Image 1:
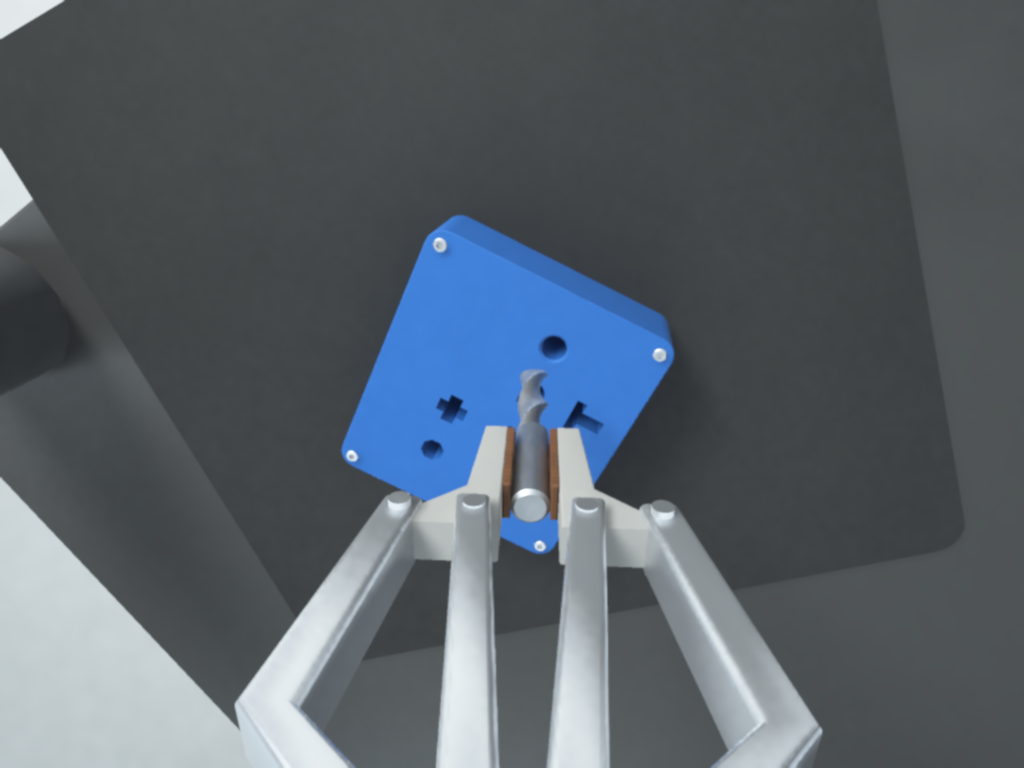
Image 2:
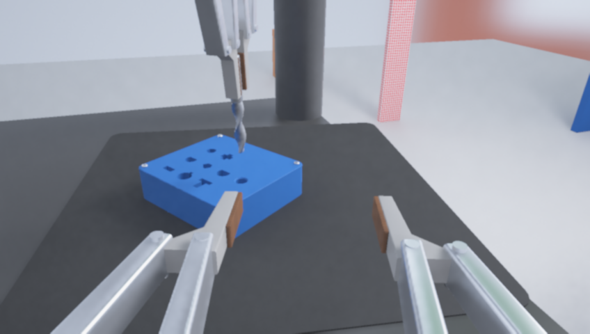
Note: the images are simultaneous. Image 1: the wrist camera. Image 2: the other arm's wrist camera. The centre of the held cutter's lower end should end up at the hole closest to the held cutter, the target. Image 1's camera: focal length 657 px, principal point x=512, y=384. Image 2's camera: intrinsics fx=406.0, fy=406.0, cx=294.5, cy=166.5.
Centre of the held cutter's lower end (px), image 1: x=534, y=374
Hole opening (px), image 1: x=553, y=348
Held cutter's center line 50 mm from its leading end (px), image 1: x=531, y=451
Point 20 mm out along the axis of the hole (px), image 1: x=548, y=370
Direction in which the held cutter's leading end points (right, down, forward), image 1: [0.04, -0.41, 0.91]
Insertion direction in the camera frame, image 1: [0.15, -0.41, 0.90]
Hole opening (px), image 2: x=241, y=180
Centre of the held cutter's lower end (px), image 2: x=241, y=150
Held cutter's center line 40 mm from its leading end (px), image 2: x=237, y=102
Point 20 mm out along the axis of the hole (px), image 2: x=239, y=157
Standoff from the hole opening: 24.1 mm
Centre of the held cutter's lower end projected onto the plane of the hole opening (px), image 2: x=242, y=178
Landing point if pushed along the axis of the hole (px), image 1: x=542, y=348
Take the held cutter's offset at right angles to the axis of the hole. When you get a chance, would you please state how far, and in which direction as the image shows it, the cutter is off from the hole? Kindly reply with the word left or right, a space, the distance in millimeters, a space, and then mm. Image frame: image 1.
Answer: left 4.1 mm
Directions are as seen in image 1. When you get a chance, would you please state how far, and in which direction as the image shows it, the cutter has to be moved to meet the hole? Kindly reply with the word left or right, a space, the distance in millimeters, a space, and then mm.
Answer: right 4.1 mm
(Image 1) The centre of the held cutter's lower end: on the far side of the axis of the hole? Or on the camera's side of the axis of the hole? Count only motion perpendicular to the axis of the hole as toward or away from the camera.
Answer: Far side
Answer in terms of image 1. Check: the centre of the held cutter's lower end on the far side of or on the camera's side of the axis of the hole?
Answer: Far side
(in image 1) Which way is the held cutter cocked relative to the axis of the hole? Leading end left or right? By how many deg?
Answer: Left, 6°
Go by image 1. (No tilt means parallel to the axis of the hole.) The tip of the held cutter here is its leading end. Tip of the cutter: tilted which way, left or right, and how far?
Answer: 6° to the left
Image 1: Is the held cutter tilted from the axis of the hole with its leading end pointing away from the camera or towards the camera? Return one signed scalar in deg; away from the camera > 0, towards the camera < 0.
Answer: 2
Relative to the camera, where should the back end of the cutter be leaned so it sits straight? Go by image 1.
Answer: Away from the camera
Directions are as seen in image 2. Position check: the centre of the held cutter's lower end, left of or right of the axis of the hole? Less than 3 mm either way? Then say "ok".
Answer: ok
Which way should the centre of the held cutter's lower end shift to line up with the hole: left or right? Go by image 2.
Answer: Left
